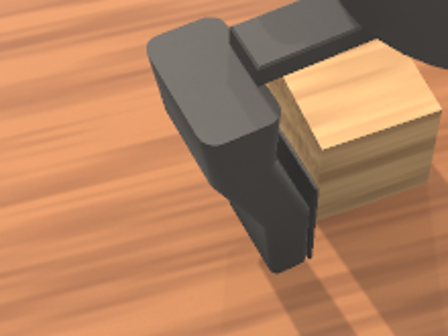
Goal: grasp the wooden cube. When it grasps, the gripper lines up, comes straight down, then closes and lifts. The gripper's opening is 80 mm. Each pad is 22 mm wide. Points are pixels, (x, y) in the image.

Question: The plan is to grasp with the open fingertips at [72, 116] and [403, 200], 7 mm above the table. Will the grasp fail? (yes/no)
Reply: yes
